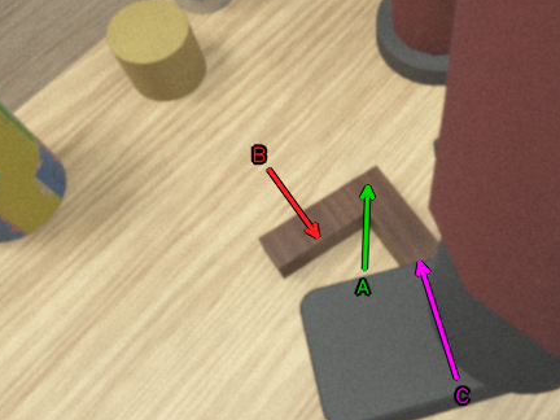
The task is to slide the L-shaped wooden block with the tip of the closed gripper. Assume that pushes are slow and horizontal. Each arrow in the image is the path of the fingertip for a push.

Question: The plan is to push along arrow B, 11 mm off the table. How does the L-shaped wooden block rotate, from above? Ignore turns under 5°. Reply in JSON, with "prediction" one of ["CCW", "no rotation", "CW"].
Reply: {"prediction": "CCW"}
